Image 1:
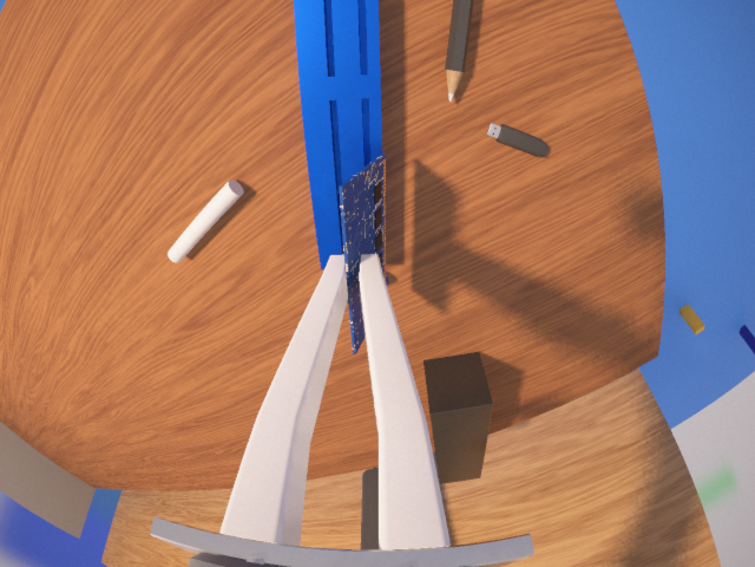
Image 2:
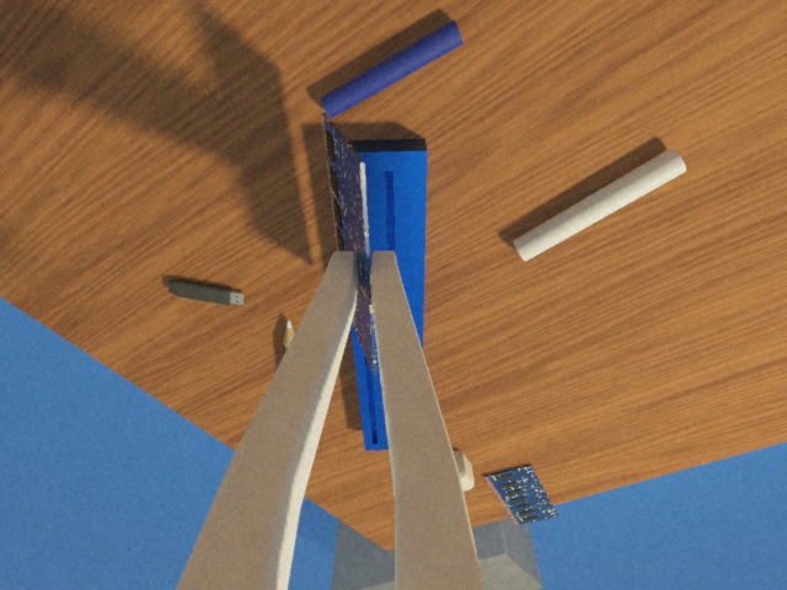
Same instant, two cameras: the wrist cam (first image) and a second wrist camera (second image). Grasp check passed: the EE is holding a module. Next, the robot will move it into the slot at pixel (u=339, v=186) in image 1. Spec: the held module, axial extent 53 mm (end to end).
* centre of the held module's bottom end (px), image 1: [384, 233]
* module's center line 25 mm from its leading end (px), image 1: [369, 254]
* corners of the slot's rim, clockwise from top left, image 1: [329, 102], [336, 101], [348, 257], [342, 257]
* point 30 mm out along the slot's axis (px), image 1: [333, 208]
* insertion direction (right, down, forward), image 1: [0.00, -0.60, 0.80]
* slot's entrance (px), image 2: [391, 263]
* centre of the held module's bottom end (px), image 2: [335, 221]
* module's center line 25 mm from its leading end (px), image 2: [349, 249]
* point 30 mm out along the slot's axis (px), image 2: [391, 300]
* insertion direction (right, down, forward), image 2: [0.00, -0.60, 0.80]
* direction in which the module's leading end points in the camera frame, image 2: [-0.34, -0.58, 0.74]
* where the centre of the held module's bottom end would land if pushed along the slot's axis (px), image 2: [336, 214]
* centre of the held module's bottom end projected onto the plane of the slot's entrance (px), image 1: [384, 228]
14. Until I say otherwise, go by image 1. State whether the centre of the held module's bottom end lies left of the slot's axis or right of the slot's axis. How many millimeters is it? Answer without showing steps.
28 mm right
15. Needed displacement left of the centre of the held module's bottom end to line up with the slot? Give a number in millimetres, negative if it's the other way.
28
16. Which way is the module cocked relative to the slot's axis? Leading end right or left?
right
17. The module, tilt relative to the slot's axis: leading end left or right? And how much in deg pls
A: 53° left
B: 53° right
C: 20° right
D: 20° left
C
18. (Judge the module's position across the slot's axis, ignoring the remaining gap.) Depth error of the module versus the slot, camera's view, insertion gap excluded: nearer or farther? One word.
farther
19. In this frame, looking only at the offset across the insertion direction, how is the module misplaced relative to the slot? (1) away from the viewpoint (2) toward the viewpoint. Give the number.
1
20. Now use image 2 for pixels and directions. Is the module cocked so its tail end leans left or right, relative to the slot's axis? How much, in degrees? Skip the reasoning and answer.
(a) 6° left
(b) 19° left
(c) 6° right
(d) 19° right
d
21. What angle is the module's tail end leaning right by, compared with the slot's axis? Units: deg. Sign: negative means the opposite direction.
19
